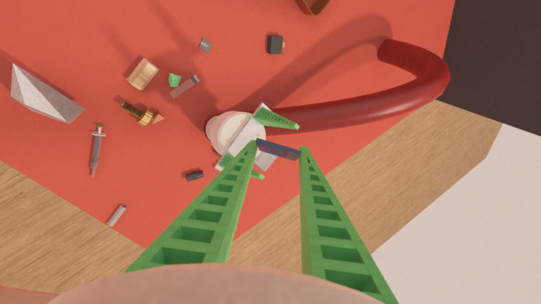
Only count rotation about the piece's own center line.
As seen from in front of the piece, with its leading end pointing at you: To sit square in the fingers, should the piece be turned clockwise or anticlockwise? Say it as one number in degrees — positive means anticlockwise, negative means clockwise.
-10
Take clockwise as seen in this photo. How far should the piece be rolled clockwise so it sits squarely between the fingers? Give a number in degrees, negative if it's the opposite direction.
-10
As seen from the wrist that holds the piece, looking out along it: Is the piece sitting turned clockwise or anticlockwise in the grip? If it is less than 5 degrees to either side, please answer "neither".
clockwise
